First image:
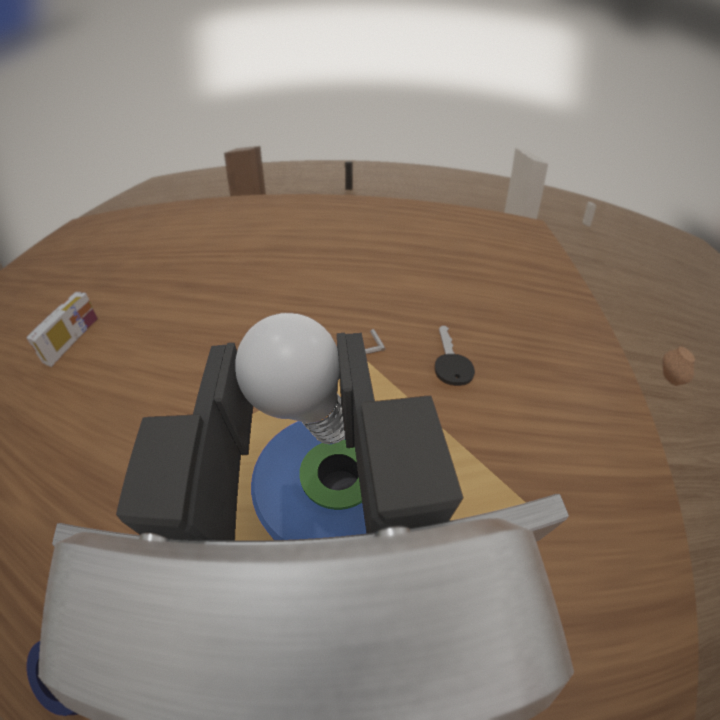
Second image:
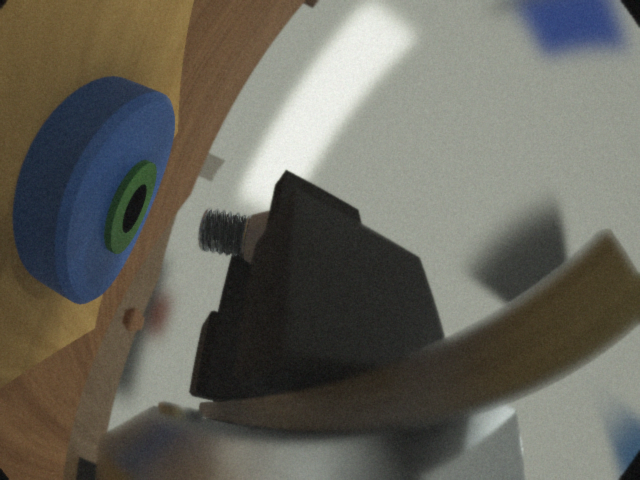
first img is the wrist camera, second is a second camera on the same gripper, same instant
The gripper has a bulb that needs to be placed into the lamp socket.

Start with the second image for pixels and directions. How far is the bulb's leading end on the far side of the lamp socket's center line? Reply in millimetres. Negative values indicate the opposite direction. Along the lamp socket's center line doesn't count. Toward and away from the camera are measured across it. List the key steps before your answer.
The second image: leading end at [205, 229], lamp socket at [134, 208]
The first image: leading end at [334, 426], lamp socket at [338, 471]
Let g be the gap along the axis, d the offset away from the second image's camera, and s the offset downward in the second image
s ≈ -3.1 mm
In the second image it looks 22.6 mm out along the axis: 0.95 g + 0.3 d + 0.01 s = 22.6
In the first image it looks 0.3 mm across the axis (right is positive): 0.78 d + 0.63 s = 0.3
Solving: g = 22.9 mm, d = 2.9 mm
Answer: +2.9
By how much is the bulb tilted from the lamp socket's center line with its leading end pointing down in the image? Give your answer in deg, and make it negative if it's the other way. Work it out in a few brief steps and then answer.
Leading end at [205, 229]
10 mm back along its center line: [235, 234]
If it were straight, that would be at [234, 241]
The difference has a component of 6.5 px up in the image
At about 3.23 px/mm, that's 6.5 / 3.23 = 2.0 mm
Its tail end leans asin(2.0 / 10) = 12° that way, so its leading end points down in the image
Answer: +12
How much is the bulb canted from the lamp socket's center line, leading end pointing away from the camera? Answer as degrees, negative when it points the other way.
+16
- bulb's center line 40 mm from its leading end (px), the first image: [269, 341]
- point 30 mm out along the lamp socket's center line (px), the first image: [332, 424]
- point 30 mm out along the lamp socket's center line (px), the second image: [222, 247]
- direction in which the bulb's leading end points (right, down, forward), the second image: [-0.97, -0.18, -0.17]
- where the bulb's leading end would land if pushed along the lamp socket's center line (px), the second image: [141, 200]
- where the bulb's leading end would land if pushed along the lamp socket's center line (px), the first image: [337, 461]
